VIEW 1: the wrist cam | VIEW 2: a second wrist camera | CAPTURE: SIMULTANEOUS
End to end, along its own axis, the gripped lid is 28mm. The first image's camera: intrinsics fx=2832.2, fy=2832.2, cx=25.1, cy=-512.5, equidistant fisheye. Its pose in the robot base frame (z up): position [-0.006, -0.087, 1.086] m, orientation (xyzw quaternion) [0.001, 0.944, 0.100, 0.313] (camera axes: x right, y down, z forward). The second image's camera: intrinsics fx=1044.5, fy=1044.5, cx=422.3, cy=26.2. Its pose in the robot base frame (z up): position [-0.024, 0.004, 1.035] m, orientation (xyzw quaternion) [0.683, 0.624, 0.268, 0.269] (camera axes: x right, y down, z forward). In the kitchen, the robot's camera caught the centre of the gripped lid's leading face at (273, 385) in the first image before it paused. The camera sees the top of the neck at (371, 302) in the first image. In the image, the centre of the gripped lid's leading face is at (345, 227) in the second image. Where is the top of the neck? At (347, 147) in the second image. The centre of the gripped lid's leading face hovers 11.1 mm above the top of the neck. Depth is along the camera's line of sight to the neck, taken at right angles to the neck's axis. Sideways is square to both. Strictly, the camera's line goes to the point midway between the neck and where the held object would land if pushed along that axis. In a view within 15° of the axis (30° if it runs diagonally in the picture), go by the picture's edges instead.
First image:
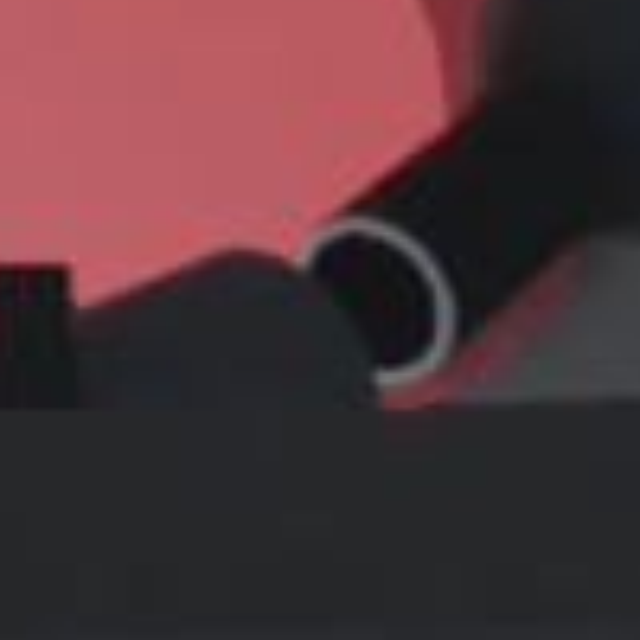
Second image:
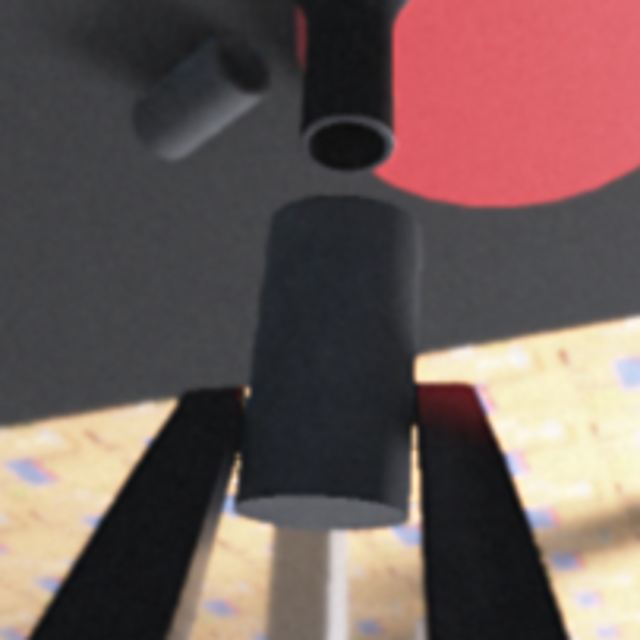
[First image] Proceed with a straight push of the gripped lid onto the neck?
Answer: No. Tilt the gripped lid's tail end 10° toward the bottom of the picture and 4° to the near side, pivoting on its leading end. Then push it straight on.
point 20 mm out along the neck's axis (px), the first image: (181, 455)
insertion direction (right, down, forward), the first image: [0.59, -0.19, 0.78]
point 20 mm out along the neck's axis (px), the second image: (343, 302)
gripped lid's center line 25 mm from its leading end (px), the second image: (325, 475)
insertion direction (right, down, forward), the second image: [-0.03, -0.70, 0.71]
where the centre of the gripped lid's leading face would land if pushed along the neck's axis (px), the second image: (347, 146)
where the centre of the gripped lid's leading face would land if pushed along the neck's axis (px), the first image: (373, 303)
